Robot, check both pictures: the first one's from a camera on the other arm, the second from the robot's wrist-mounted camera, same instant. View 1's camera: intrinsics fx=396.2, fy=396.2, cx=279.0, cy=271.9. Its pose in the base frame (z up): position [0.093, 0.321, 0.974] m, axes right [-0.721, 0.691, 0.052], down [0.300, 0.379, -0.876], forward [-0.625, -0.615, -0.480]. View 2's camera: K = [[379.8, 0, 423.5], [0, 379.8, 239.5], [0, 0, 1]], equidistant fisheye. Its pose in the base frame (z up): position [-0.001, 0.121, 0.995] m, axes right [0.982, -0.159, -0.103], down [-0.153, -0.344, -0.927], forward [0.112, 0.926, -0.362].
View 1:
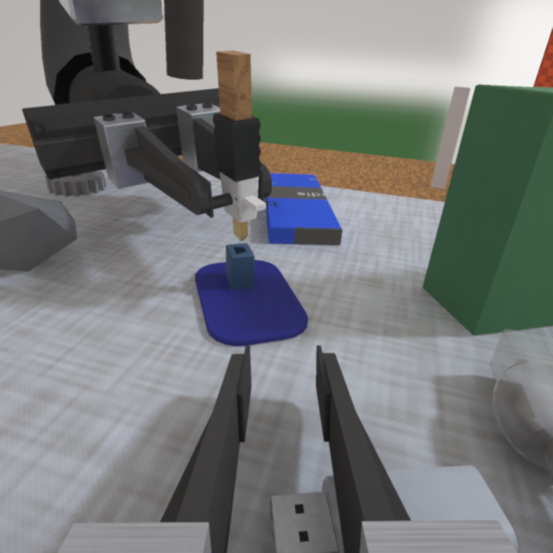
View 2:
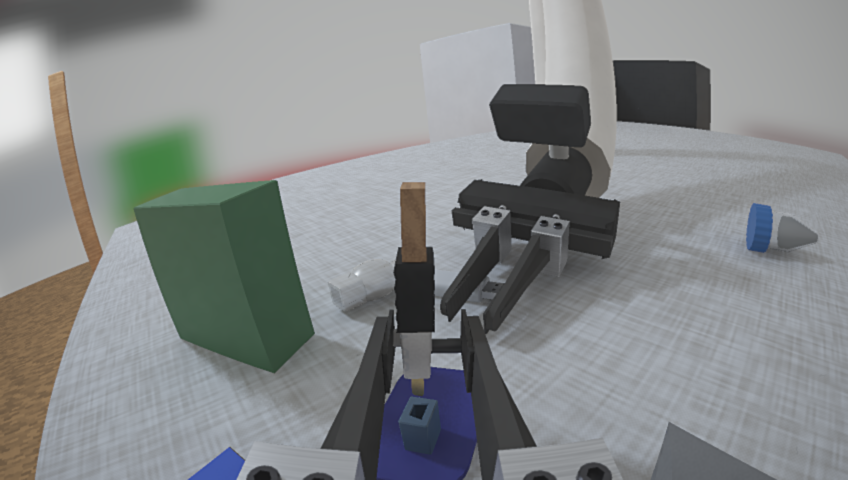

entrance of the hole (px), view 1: [239, 249]
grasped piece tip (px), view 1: [241, 238]
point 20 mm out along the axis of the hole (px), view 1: [240, 202]
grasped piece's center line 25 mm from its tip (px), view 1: [238, 177]
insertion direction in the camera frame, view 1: [-0.05, 0.88, 0.48]
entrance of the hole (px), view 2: [418, 410]
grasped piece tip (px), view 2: [418, 392]
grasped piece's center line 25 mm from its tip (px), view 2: [416, 324]
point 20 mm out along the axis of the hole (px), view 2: [410, 364]
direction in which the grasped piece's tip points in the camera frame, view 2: [0.01, 0.95, 0.30]
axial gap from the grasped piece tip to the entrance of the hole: 6 mm
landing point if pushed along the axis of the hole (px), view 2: [420, 405]
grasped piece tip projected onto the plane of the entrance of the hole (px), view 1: [241, 252]

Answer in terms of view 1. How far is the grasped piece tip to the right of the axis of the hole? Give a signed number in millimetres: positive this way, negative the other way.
1

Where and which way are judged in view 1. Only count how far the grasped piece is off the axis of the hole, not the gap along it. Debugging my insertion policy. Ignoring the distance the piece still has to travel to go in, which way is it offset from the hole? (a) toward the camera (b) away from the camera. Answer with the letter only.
a

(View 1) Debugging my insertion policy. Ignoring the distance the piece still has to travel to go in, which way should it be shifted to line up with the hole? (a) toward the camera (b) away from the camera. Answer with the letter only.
b

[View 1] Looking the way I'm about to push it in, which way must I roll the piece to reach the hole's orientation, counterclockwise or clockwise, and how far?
Clockwise, 17°.

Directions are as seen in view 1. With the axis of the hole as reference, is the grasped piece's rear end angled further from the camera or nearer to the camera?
nearer

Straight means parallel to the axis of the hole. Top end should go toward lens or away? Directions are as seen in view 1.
away

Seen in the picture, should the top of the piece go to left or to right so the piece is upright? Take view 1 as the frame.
right

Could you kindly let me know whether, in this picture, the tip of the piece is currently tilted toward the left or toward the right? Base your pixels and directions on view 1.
The tip is tilted toward the right.
